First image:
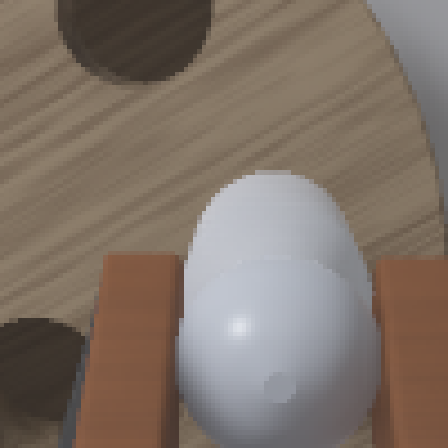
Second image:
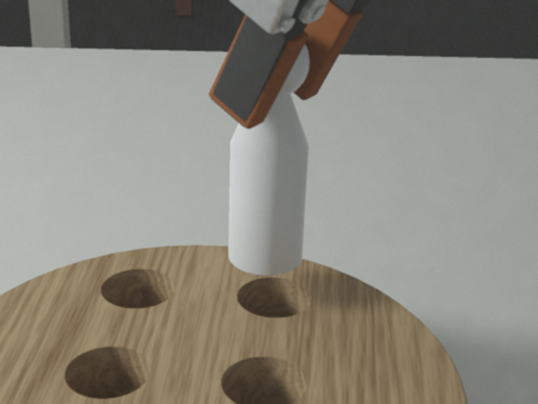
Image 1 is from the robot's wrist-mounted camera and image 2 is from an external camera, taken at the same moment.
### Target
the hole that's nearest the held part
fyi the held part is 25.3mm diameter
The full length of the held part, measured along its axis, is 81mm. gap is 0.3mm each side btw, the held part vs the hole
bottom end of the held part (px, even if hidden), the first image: (272, 250)
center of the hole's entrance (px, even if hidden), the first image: (275, 257)
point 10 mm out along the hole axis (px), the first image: (276, 267)
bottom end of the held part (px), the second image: (265, 256)
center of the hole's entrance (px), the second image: (274, 296)
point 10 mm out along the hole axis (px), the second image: (275, 272)
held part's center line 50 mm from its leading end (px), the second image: (270, 121)
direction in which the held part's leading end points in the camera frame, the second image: [-0.03, 0.89, 0.46]
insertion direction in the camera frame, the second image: [-0.03, 0.89, 0.45]
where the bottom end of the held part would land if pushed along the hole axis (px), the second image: (264, 294)
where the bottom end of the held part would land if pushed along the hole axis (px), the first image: (271, 236)
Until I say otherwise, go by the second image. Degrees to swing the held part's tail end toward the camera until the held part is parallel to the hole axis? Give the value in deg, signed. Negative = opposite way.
-1
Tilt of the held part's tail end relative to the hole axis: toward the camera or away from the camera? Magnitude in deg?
toward, 1°
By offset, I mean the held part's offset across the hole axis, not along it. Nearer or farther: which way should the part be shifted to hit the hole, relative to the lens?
Nearer
